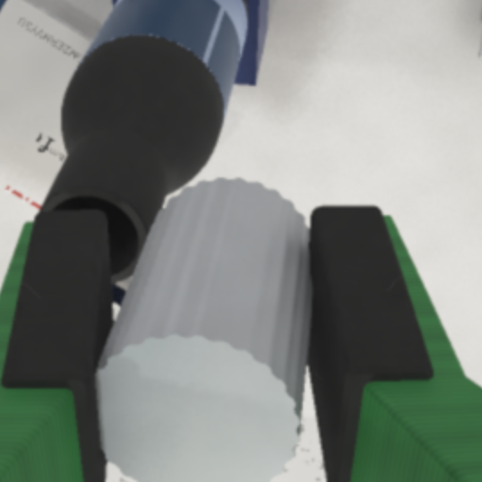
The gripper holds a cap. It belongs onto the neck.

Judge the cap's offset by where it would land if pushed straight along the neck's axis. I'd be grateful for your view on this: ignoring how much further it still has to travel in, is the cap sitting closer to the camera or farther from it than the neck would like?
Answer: closer
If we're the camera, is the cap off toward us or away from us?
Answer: toward us
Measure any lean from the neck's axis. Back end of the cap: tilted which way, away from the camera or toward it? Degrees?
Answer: Toward the camera, 3°
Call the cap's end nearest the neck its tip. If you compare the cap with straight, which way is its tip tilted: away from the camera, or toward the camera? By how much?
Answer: Away from the camera, 3 degrees
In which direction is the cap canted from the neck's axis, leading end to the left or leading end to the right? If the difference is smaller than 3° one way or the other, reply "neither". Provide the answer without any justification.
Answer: neither
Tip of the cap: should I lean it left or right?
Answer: Left.
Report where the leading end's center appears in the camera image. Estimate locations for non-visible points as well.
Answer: (232, 253)
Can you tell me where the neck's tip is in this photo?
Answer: (91, 237)
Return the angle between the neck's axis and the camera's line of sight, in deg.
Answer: 36
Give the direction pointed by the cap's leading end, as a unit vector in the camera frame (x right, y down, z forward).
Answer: [0.17, -0.55, 0.82]
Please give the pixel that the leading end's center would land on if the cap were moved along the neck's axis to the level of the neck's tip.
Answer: (235, 234)
